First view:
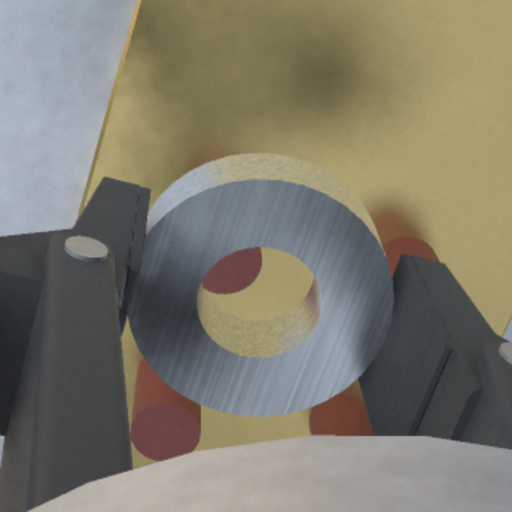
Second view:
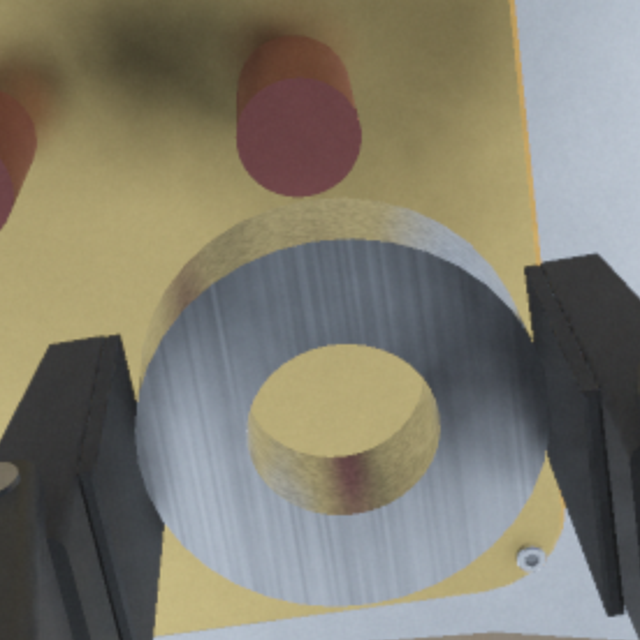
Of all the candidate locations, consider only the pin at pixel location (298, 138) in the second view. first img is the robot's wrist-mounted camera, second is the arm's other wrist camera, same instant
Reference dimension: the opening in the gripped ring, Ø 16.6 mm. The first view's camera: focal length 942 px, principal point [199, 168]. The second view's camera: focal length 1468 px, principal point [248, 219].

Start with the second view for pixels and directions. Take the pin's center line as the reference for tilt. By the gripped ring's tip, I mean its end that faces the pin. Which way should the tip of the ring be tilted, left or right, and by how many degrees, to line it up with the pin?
Right, 2 degrees
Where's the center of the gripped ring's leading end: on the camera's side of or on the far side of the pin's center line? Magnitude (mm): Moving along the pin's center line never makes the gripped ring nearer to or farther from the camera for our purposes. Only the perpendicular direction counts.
Far side, 13.9 mm
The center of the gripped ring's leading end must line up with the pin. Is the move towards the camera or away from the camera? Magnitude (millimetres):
Towards, 13.9 mm
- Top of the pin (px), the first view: [224, 260]
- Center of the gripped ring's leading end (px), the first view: [256, 269]
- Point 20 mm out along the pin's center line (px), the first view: [227, 317]
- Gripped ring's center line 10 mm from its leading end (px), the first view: [259, 303]
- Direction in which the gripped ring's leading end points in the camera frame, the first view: [0.03, -0.35, 0.94]
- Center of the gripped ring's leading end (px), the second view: [333, 378]
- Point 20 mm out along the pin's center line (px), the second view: [305, 202]
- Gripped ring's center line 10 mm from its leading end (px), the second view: [343, 430]
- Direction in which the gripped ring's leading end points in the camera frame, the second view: [-0.03, -0.35, 0.94]
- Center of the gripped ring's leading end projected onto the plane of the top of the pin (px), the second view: [319, 256]
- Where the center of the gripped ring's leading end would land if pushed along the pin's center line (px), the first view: [247, 190]
